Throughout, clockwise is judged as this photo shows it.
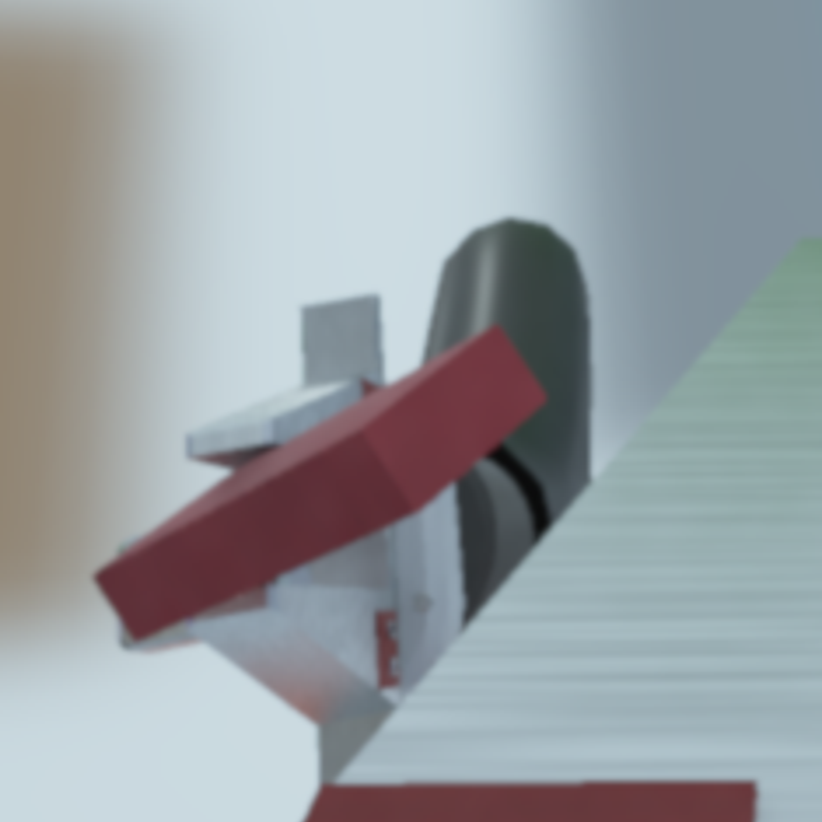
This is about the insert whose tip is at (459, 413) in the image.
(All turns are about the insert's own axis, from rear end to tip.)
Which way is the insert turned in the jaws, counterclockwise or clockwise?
Counterclockwise
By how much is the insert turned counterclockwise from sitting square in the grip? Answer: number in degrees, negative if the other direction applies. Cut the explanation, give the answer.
32
